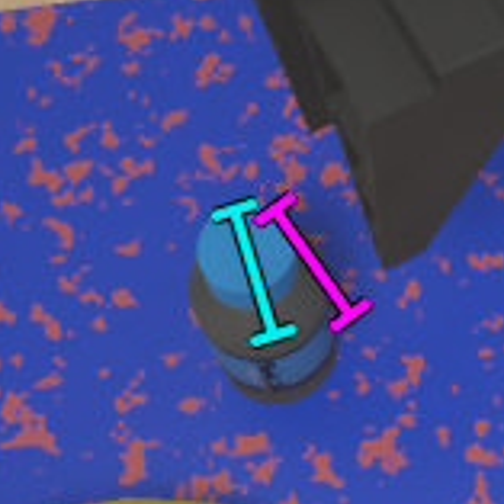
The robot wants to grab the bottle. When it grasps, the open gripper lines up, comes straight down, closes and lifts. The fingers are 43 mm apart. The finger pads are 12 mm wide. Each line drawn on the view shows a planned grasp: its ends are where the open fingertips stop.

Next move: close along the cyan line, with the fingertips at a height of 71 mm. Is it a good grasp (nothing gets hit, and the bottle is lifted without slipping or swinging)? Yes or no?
Yes
